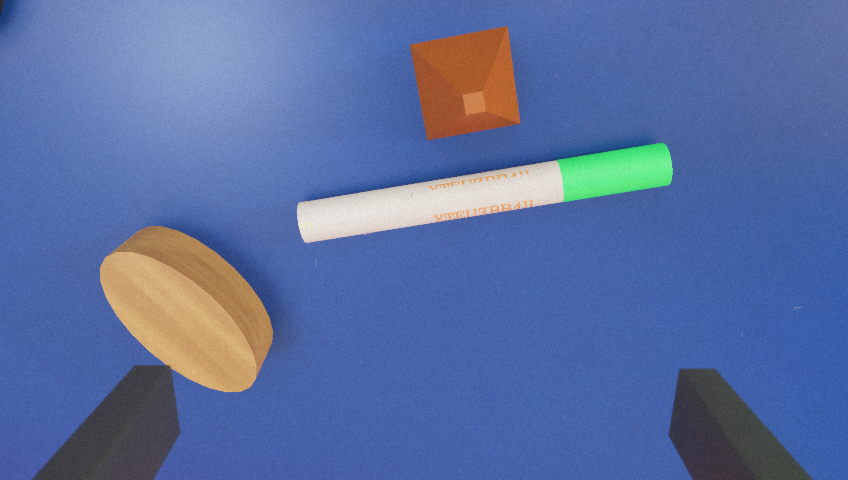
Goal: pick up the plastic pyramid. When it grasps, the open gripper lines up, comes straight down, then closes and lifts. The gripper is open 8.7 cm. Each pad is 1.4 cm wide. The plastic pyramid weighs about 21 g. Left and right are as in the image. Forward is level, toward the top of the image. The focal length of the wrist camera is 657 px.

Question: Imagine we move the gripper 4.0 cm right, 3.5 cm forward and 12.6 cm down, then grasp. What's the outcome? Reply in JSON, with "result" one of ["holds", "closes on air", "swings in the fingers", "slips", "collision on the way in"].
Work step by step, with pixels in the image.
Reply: Open fingertips: [414, 96] and [672, 97]
Their height above the table: 2.7 cm
Way in: clear.
The fingers overlap it by 1.9 cm from their tips.
Width at the pads: 1.8 cm
Once gripped, the pads press on it about 20° from head-on.
Weight: about 21 g
Center of mass: [468, 89], 0.1 cm horizontally from the middle of where it's gripped
The pads can hold that.
Answer: {"result": "holds"}

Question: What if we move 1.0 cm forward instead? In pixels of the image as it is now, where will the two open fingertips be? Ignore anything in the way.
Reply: [168, 352] and [680, 355]
